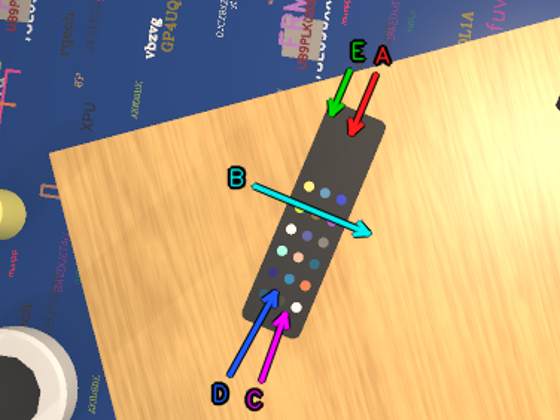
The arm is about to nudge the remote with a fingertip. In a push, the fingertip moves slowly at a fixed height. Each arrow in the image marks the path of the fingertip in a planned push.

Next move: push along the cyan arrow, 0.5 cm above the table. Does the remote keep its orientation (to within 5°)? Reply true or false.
false
